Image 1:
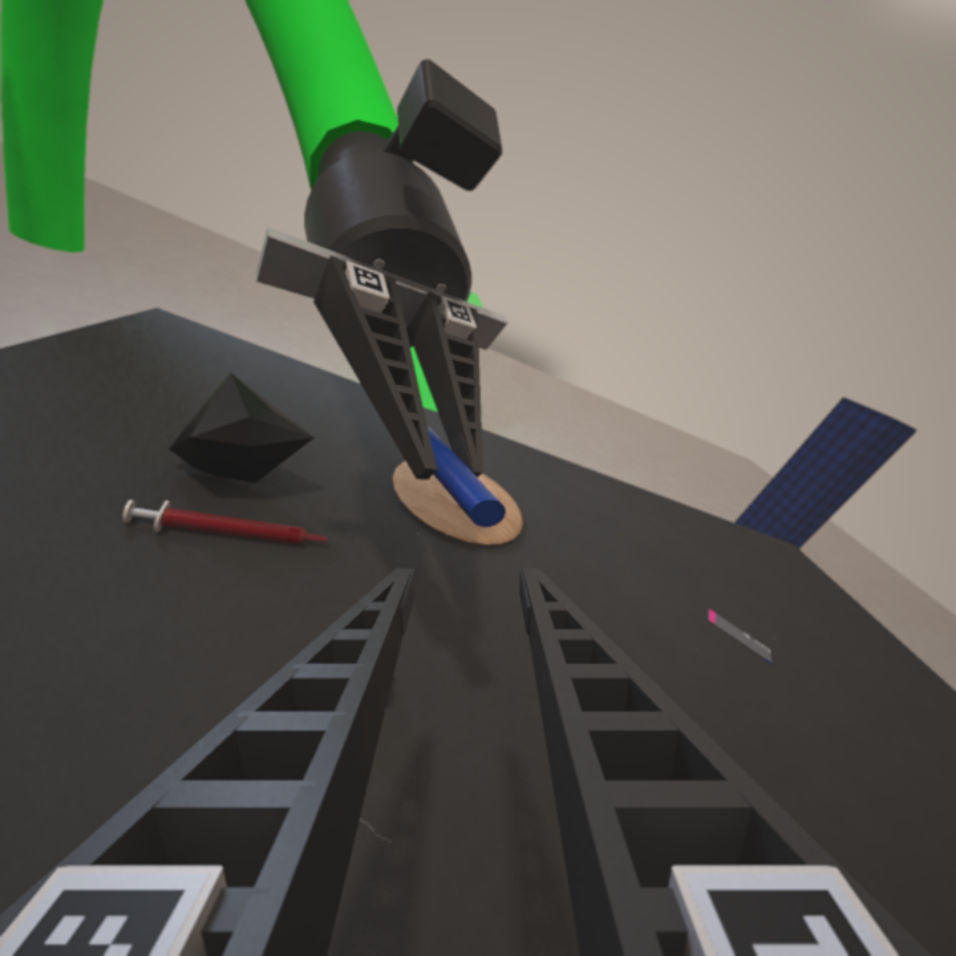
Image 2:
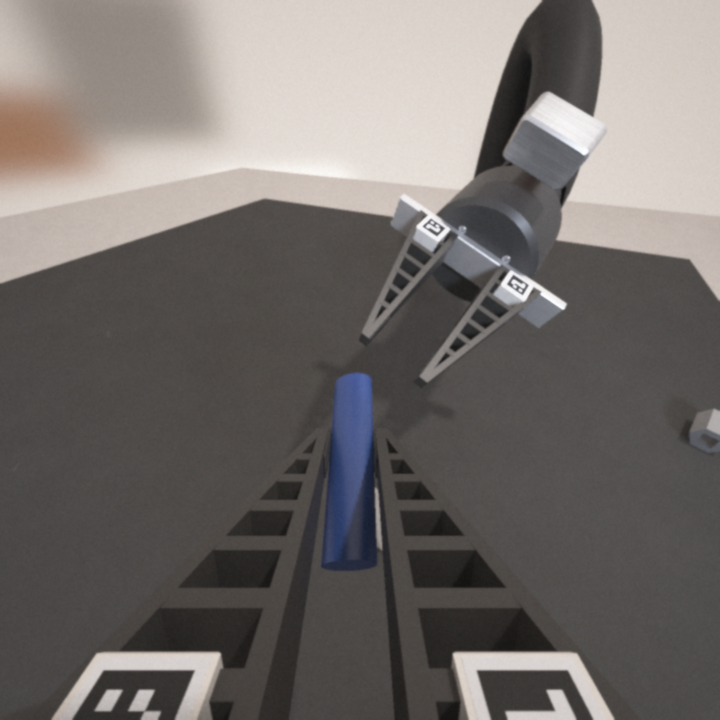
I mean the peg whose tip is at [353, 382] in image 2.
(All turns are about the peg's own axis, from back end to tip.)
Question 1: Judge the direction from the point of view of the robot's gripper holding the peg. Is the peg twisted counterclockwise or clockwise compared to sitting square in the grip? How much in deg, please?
Counterclockwise, 17°
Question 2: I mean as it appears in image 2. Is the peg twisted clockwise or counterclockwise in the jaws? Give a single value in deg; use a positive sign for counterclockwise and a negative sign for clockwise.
+17
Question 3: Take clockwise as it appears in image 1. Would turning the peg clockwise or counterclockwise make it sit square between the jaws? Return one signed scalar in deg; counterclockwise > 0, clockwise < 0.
+17
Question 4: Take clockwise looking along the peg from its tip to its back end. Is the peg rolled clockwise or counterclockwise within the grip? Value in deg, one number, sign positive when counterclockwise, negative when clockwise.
-17
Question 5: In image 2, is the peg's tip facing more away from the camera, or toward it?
Away
